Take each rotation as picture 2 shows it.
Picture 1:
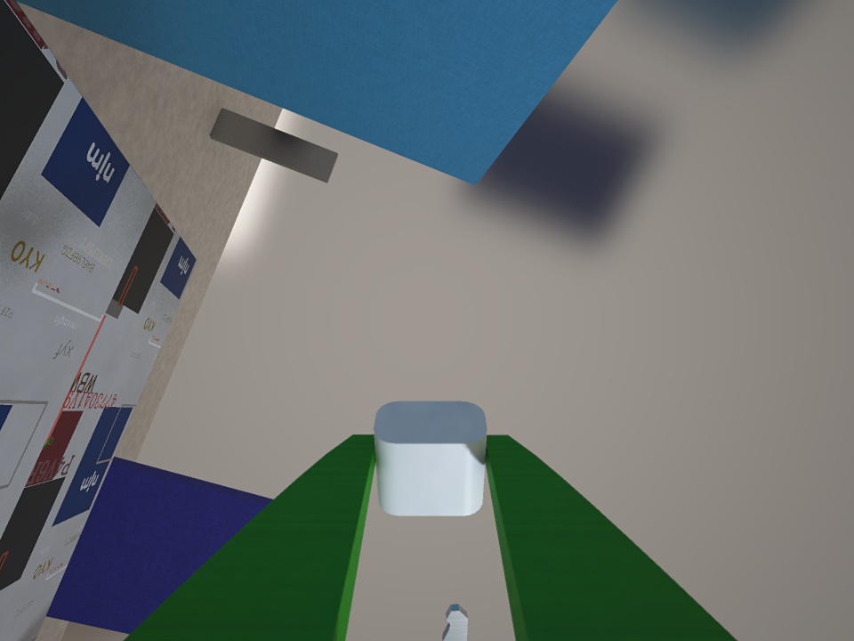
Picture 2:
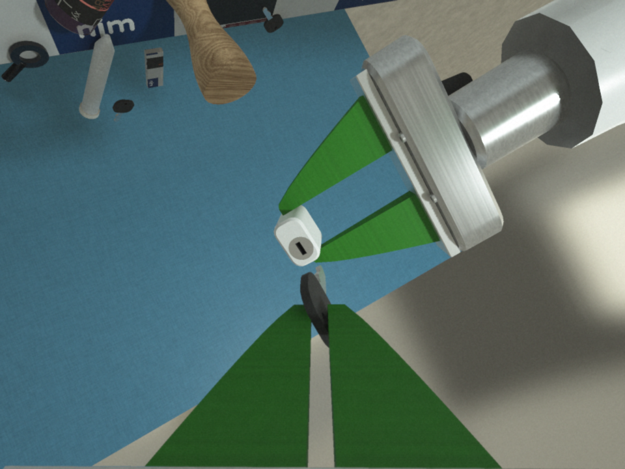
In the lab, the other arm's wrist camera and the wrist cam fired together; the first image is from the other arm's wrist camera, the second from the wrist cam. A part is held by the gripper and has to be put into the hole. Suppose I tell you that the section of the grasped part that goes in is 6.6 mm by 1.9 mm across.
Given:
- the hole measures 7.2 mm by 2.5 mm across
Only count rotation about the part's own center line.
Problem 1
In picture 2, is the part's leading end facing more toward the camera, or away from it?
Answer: away

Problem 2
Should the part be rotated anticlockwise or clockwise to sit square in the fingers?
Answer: clockwise

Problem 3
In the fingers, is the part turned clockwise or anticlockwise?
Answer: anticlockwise
